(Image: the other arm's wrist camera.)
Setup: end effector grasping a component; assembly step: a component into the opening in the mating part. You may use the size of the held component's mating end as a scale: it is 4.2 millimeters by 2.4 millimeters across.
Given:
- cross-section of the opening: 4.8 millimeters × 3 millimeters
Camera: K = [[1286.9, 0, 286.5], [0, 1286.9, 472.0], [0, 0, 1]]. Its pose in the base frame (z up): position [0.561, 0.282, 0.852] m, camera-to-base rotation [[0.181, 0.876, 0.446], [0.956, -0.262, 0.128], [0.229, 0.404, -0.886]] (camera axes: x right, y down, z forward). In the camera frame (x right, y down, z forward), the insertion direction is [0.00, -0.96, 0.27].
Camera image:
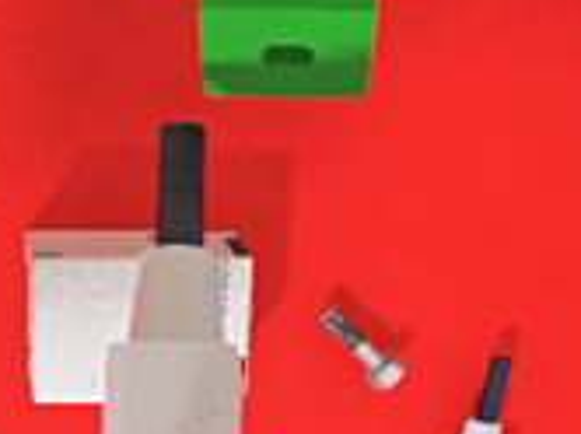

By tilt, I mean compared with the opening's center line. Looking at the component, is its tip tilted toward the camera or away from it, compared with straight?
away
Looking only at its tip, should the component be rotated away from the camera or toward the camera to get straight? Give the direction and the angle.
Toward the camera, 2°
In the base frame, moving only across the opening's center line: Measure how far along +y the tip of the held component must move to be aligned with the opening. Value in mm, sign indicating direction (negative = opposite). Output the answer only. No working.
8.9
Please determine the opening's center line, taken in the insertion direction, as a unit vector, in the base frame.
[-0.72, 0.29, -0.63]
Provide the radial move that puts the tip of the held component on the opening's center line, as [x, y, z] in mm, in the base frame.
[1.2, 8.9, 2.7]
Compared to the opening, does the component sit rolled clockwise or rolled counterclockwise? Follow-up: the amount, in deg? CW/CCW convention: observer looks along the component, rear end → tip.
Hard to tell from this view: probably between 27° clockwise and 4° counterclockwise. A closer look or another angle would help.
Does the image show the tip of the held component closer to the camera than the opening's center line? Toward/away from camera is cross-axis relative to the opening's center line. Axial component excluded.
no
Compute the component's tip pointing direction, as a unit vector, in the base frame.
[-0.70, 0.29, -0.66]
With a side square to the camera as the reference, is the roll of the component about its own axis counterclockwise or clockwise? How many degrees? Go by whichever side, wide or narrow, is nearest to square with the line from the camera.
Hard to tell from this view: probably between 13° clockwise and 18° counterclockwise. A closer look or another angle would help.
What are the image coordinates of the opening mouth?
(286, 55)
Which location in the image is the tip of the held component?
(183, 130)
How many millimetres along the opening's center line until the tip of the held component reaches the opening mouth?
7.2 mm
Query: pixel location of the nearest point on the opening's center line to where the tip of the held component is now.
(286, 125)
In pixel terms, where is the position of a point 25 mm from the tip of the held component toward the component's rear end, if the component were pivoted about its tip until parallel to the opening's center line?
(176, 391)
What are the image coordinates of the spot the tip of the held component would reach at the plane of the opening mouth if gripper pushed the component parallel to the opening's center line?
(184, 60)
